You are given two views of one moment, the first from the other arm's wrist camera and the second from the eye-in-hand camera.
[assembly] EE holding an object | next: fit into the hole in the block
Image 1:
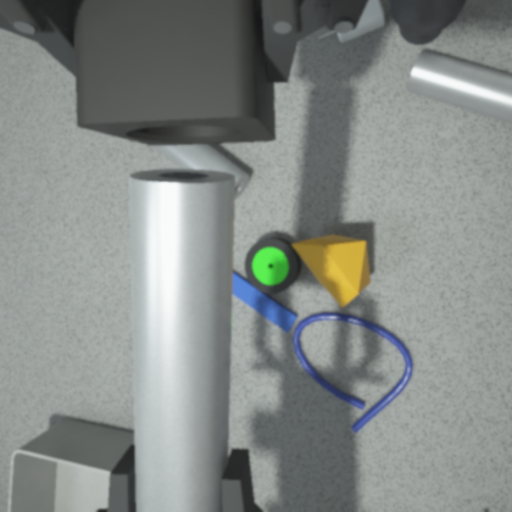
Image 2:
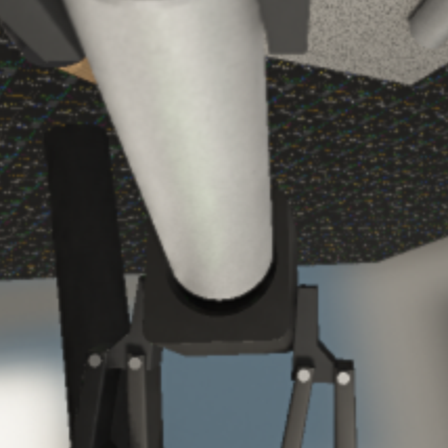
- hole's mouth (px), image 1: (189, 135)
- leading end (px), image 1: (183, 175)
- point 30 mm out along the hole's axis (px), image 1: (192, 223)
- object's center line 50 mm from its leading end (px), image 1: (183, 312)
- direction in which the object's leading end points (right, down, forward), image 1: [0.04, -0.98, -0.17]
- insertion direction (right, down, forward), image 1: [-0.03, -1.00, 0.00]
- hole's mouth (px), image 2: (221, 260)
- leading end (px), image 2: (221, 250)
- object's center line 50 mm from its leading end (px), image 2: (206, 179)
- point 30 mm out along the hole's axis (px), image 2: (204, 239)
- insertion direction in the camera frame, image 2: [0.00, 0.28, 0.96]
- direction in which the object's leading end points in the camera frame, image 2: [-0.08, 0.43, 0.90]
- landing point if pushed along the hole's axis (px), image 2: (227, 259)
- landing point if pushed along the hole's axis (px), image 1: (182, 135)
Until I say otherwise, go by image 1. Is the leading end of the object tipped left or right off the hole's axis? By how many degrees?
right, 2 degrees
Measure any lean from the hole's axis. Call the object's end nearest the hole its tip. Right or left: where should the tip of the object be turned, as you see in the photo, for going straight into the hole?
left
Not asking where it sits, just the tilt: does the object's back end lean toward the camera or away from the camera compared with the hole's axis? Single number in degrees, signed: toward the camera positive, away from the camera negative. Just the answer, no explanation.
-10
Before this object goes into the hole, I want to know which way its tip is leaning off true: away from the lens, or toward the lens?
Toward the lens
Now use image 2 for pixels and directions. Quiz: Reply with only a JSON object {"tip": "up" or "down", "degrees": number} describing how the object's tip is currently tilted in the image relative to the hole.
{"tip": "down", "degrees": 10}
